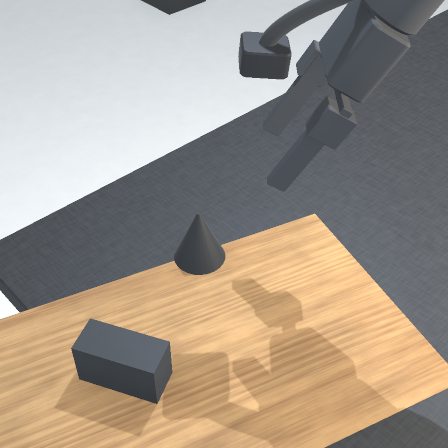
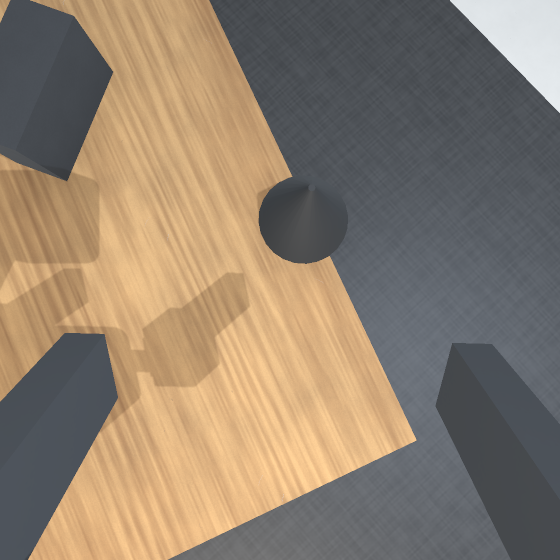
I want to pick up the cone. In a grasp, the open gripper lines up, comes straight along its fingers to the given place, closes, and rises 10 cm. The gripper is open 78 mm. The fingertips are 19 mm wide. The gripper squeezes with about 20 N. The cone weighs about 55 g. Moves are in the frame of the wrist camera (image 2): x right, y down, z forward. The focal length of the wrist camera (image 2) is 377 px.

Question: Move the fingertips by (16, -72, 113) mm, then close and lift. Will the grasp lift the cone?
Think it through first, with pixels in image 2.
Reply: Open fingertips: (235, 183) and (380, 187)
Their height above the table: 43 mm
Way in: clear.
The fingers overlap it by 23 mm from their tips.
Width at the pads: 23 mm
Once gripped, the pads press on it about 25° from head-on.
Weight: about 55 g
Center of mass: (305, 212)
The pads can hold that.
Answer: Yes.
